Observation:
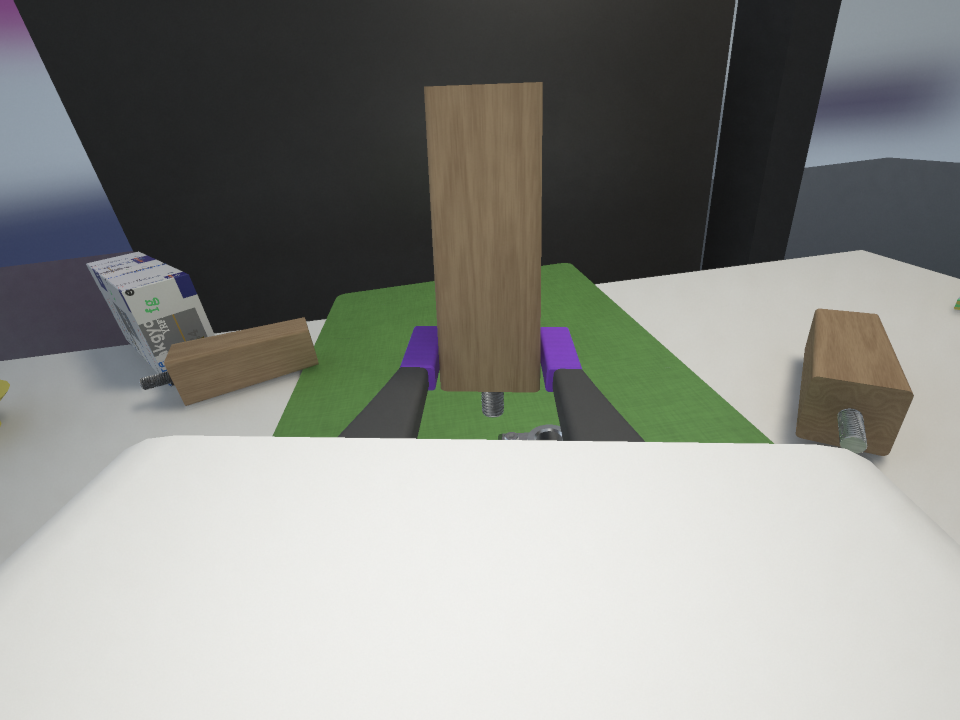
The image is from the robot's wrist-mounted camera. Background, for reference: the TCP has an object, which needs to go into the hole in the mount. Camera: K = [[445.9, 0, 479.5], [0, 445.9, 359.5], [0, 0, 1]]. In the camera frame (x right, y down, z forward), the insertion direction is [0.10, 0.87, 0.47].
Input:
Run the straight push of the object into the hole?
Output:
No. Tilt the object's tail end 4° to the left and 3° away from the viewer, pivoting on its bottom. Shift the object 19 mm to the right and 4 mm toward the viewer. Then push it straight in.
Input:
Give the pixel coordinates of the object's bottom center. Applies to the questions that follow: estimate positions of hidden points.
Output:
(493,411)
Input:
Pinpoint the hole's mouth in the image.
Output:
(549,437)
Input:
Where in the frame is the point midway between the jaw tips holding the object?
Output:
(490,337)
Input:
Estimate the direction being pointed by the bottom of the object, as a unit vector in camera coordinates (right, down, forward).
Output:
[0.03, 0.85, 0.52]
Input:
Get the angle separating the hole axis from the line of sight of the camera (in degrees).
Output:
51°
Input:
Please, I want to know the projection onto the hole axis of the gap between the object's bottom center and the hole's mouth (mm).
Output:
10 mm
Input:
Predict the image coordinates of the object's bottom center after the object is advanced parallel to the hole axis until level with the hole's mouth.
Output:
(495,434)
